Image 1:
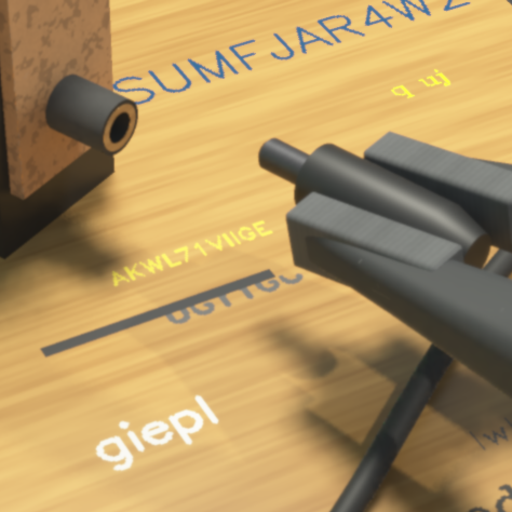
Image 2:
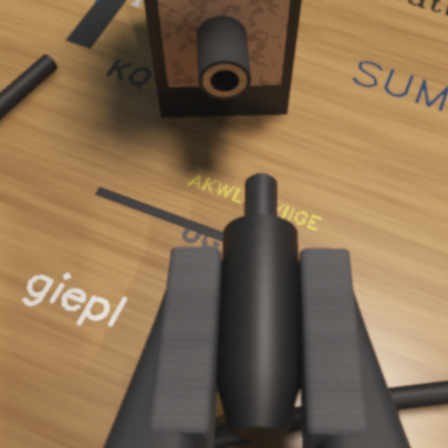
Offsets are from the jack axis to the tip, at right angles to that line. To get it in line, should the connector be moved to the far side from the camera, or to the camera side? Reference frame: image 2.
To the far side from the camera, 4 mm.

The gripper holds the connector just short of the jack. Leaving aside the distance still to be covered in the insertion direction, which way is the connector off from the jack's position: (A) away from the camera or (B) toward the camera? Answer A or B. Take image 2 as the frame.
B

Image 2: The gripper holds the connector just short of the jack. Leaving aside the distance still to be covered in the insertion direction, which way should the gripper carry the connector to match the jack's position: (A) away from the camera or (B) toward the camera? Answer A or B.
A

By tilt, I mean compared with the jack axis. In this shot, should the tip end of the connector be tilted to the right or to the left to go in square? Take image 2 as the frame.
It should be tilted to the left.

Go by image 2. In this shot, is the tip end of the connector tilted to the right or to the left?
It's tilted to the right.

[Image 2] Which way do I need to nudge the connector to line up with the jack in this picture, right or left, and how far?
Left, 5 mm

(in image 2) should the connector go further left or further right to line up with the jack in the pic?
further left

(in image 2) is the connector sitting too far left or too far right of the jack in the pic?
too far right

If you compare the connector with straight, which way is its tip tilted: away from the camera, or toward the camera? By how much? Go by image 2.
Away from the camera, 2 degrees
